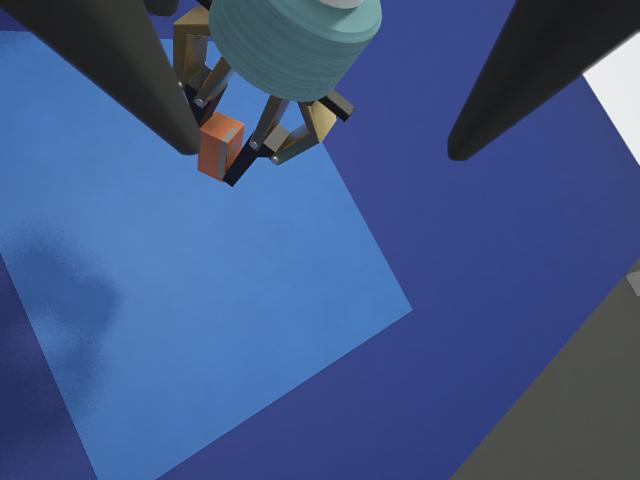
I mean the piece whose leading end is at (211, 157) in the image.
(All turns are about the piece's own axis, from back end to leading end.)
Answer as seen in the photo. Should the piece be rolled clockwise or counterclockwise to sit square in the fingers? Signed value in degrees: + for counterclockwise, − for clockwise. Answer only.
-18.5

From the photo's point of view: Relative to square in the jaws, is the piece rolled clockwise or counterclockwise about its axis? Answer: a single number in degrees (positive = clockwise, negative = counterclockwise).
-18.5

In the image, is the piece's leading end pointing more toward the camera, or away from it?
Toward

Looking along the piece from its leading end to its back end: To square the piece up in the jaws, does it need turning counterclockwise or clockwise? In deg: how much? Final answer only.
Clockwise, 18.5°
